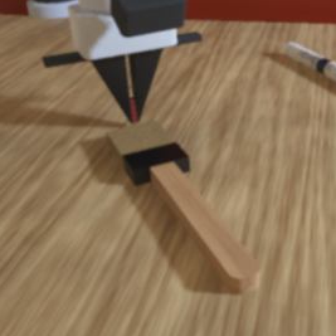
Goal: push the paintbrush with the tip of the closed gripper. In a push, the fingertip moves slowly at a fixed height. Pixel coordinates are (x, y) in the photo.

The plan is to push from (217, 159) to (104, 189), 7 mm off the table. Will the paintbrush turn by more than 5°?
Yes.
